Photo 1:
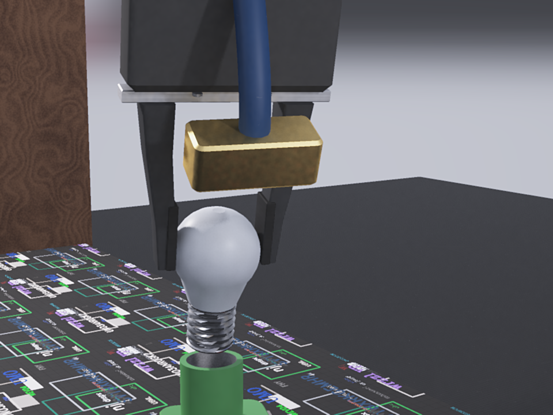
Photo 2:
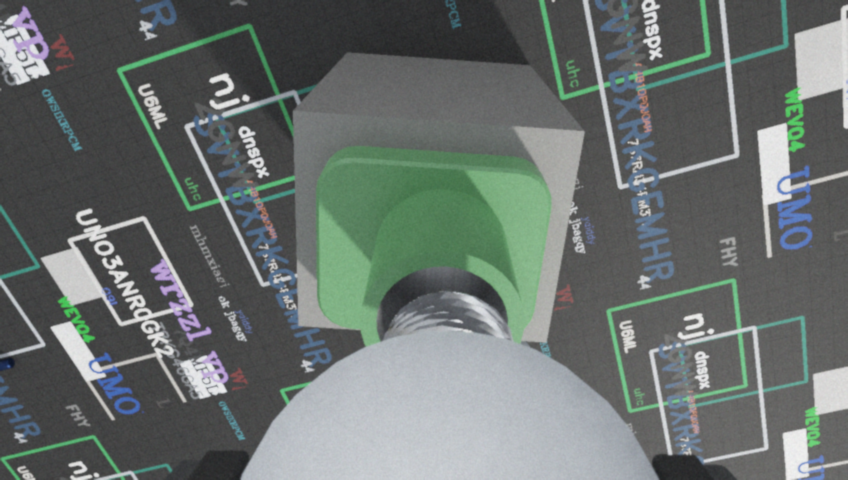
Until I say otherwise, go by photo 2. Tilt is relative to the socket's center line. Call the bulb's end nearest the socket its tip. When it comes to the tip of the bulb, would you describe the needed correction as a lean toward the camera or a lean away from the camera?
Toward
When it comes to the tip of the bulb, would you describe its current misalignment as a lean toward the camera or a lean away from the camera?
Away
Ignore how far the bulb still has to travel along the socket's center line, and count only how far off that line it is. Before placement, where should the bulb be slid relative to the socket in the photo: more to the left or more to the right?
It should be slid more to the left.
